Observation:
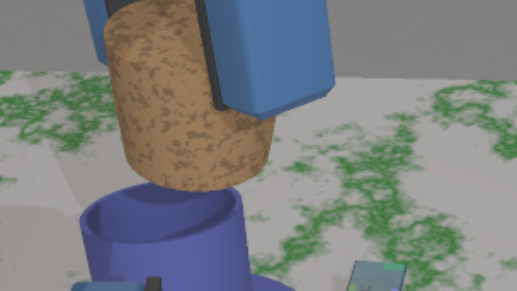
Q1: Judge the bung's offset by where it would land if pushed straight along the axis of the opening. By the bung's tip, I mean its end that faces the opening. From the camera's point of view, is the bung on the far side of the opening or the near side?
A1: The near side

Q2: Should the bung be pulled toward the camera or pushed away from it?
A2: pushed

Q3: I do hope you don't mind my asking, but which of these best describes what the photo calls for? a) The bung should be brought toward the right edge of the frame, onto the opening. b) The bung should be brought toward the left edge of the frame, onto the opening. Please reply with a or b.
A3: b

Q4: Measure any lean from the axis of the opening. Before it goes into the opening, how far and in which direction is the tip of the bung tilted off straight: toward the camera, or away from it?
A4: 14.5° away from the camera

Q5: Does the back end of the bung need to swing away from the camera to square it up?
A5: Yes

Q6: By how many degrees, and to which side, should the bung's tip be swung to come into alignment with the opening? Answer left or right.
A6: 6.1 degrees, right

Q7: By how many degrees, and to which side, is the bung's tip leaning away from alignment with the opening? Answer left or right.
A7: 6.1 degrees, left

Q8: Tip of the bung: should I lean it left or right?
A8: Right.
